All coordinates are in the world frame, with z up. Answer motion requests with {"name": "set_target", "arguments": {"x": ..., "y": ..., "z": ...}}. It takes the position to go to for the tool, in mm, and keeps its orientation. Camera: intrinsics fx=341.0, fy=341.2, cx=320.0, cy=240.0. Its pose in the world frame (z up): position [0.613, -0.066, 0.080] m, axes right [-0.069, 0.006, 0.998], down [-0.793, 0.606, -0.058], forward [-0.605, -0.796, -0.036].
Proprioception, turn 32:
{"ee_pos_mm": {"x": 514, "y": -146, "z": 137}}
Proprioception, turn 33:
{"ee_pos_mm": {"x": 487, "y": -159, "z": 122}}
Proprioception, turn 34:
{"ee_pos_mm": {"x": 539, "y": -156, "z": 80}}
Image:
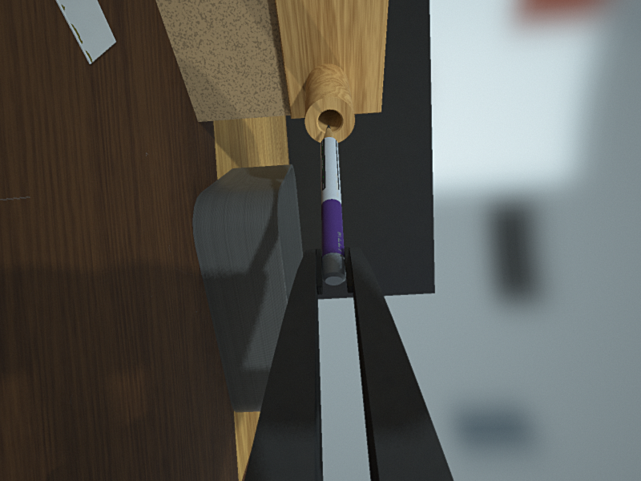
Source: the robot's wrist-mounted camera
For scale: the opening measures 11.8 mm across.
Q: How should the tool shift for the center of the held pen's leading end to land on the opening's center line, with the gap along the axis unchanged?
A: {"name": "set_target", "arguments": {"x": 539, "y": -156, "z": 81}}
